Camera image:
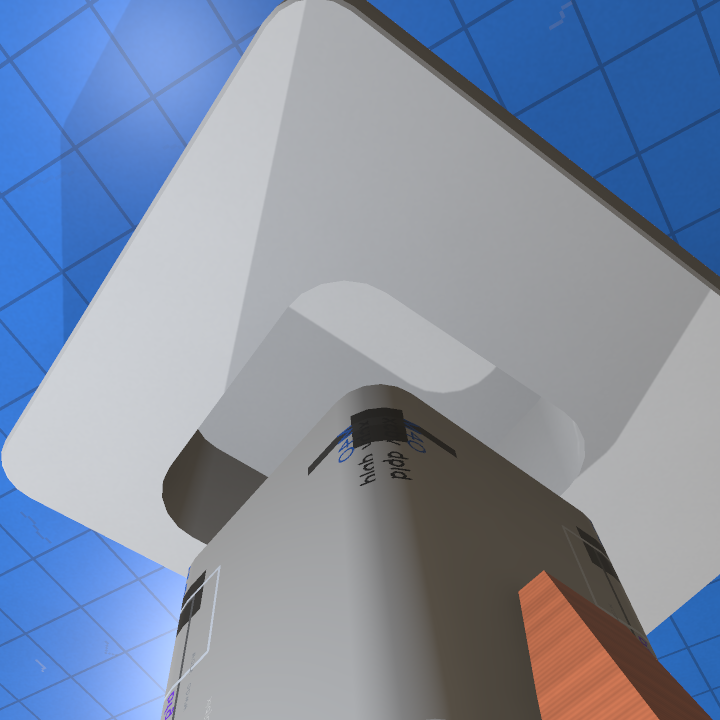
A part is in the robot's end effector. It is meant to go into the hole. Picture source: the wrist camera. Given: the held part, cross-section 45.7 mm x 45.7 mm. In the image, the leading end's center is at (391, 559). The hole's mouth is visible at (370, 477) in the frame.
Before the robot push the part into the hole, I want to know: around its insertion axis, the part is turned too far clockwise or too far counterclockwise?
Too far clockwise

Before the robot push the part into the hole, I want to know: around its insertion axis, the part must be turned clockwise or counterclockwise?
Counterclockwise

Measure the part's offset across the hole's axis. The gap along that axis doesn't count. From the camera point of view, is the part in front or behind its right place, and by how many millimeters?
Behind, 6.9 mm

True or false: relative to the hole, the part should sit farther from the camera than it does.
False

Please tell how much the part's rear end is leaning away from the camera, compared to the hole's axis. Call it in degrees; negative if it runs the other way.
0

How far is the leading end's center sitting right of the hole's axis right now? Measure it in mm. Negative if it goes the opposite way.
2.6

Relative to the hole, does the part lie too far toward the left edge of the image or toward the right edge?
It lies too far toward the right edge.

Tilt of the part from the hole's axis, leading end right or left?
left

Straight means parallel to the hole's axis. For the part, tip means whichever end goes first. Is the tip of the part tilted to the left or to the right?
The tip is tilted to the left.
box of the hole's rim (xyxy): [138, 253, 612, 648]
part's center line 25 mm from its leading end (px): (411, 705)
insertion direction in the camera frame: [0.00, -0.46, 0.89]
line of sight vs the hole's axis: 36°
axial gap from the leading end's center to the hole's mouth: 10.7 mm
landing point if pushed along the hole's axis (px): (389, 512)
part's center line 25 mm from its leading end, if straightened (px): (399, 705)
